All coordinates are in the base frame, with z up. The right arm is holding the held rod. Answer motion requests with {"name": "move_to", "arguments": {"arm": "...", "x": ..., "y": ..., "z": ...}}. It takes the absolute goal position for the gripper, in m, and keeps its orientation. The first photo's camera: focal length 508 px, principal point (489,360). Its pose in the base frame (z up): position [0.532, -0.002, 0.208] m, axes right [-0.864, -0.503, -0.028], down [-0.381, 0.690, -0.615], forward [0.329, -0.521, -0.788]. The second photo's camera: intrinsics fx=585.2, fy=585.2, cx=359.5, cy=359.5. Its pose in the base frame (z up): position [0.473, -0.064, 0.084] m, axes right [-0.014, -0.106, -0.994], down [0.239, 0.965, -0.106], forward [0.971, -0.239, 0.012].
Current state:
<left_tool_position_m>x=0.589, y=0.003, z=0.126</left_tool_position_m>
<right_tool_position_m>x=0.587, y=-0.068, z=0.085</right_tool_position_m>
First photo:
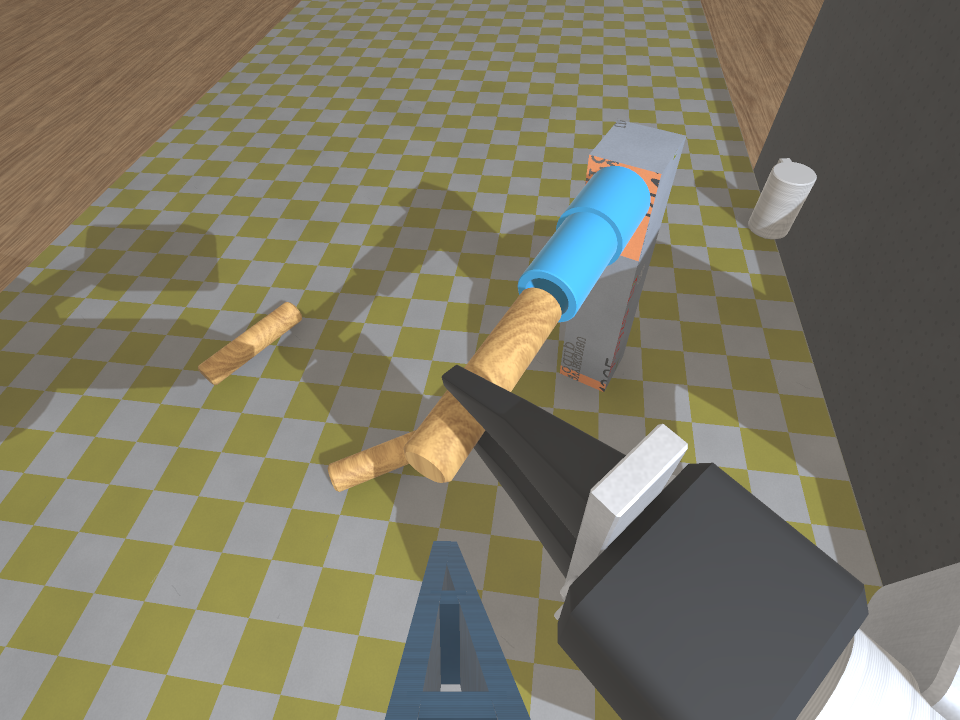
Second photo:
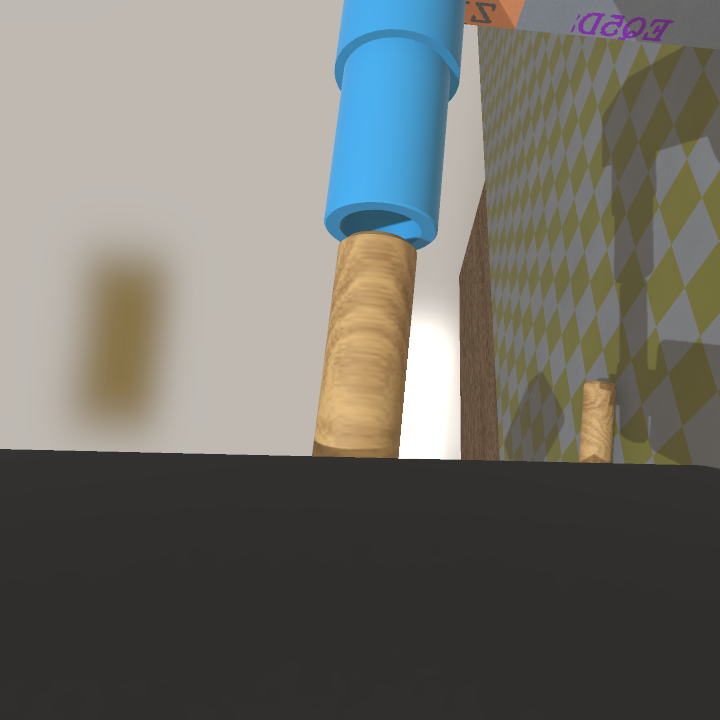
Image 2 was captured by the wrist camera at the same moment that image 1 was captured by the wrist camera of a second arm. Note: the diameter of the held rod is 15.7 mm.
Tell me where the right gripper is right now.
x=0.587, y=-0.068, z=0.085

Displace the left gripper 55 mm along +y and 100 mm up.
{"name": "move_to", "arguments": {"arm": "left", "x": 0.589, "y": 0.058, "z": 0.226}}

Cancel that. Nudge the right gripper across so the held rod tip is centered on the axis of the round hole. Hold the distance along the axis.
{"name": "move_to", "arguments": {"arm": "right", "x": 0.587, "y": -0.068, "z": 0.085}}
